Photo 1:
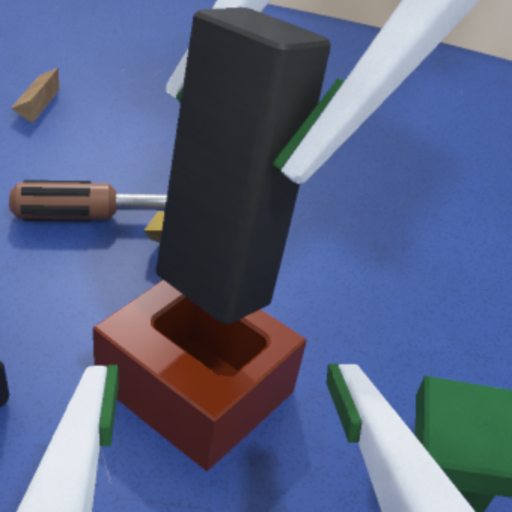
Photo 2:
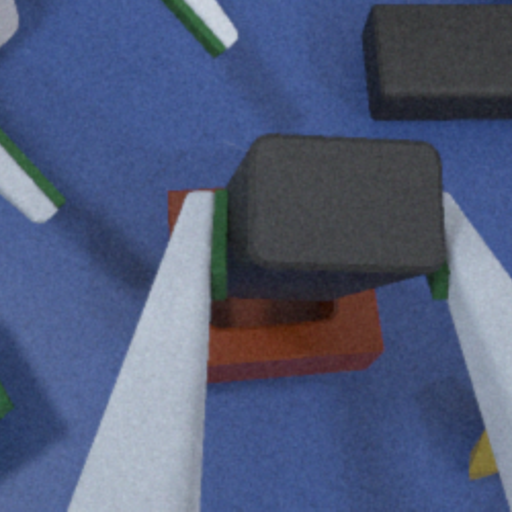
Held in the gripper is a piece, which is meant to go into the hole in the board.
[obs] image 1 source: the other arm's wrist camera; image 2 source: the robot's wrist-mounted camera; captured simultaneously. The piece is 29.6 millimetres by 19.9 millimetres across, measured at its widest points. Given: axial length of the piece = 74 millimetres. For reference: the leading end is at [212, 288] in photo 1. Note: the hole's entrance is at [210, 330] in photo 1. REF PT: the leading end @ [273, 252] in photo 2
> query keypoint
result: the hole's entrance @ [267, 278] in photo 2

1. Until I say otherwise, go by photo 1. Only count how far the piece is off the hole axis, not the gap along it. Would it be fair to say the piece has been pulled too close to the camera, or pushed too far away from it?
pulled
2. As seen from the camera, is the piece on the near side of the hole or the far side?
near
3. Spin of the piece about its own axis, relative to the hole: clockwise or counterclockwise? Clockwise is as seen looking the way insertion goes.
Clockwise
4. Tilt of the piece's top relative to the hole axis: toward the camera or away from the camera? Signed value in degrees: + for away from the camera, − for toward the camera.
10
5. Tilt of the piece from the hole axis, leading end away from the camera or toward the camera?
Toward
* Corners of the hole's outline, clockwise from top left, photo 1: [148, 321], [195, 287], [272, 339], [226, 378]
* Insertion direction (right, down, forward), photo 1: [-0.04, 0.77, 0.64]
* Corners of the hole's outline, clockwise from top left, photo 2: [200, 240], [325, 231], [336, 318], [206, 328]
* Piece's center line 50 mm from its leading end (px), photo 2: [317, 223]
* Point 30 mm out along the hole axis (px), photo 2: [278, 242]
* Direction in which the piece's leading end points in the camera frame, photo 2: [-0.12, 0.33, 0.94]
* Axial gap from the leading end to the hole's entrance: 17.8 mm
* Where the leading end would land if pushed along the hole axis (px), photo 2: [267, 273]
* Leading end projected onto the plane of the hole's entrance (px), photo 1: [207, 332]
